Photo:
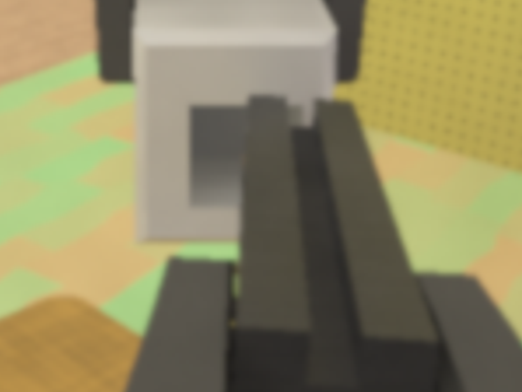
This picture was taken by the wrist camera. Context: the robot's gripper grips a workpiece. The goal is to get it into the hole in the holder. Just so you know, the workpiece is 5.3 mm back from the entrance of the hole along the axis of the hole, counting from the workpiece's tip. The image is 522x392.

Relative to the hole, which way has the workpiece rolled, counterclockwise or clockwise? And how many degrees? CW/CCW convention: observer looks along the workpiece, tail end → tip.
Clockwise, 3°
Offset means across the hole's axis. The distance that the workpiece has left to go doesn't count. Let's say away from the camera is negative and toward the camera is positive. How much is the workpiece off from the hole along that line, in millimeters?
+2.0 mm
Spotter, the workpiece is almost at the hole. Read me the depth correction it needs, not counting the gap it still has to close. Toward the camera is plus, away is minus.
-2.0 mm
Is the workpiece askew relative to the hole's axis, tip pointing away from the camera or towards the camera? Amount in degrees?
Away, 8°
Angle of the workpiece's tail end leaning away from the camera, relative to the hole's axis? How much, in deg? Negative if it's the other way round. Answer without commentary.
-8
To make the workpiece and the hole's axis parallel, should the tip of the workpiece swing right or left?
Left
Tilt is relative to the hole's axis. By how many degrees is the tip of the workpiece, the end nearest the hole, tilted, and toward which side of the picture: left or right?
3° to the right
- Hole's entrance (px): (245, 157)
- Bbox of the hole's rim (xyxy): [188, 104, 302, 208]
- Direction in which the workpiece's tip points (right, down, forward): [0.04, -0.15, 0.99]
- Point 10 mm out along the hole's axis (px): (249, 185)
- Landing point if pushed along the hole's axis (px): (292, 134)
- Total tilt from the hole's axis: 9°
